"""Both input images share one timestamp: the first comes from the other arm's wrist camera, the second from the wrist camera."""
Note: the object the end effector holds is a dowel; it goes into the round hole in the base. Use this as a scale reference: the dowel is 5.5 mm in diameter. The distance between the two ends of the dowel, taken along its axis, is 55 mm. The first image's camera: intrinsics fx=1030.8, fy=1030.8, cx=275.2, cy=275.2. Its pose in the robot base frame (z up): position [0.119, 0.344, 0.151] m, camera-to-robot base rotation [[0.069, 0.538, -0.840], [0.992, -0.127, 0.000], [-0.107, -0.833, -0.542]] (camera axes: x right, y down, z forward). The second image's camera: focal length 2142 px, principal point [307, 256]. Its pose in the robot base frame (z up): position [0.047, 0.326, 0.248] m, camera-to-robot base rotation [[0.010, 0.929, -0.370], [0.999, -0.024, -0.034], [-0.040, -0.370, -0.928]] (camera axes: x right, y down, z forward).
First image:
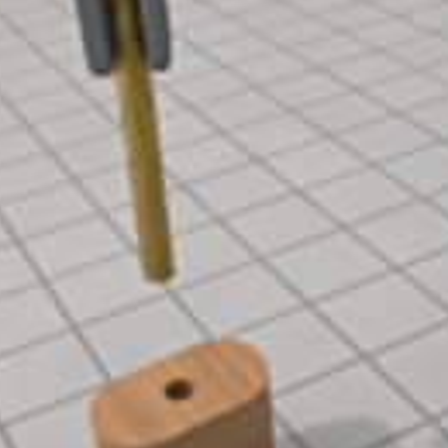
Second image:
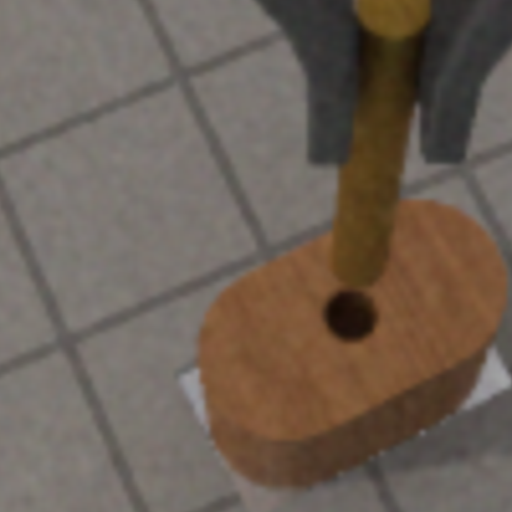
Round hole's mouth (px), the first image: [179, 388]
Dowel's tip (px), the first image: [159, 274]
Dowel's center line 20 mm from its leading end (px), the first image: [145, 168]
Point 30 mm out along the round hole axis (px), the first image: [160, 260]
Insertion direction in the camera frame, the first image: [0.05, 0.79, 0.62]
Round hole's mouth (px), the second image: [351, 314]
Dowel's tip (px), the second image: [358, 261]
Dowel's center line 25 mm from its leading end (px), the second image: [372, 161]
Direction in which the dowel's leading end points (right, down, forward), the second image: [-0.02, 0.34, 0.94]
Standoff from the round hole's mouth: 29 mm
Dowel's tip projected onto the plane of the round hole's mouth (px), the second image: [350, 337]
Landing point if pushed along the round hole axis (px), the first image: [178, 398]

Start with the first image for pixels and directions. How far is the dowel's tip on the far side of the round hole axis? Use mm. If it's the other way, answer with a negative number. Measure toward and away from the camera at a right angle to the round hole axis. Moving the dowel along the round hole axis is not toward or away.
-3

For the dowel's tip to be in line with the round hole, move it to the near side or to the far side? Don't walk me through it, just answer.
Far side

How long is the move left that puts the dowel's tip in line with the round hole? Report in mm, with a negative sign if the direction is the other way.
0

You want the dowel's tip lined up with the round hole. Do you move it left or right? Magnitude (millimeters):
0 mm

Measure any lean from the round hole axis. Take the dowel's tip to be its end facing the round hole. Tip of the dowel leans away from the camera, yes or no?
No

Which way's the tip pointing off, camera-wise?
Toward the camera.

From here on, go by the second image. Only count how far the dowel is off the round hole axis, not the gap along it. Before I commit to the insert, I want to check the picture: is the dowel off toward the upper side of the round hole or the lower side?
It's off toward the lower side in the picture.

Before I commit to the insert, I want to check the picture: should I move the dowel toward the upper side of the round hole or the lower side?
Move it toward the upper side in the picture.
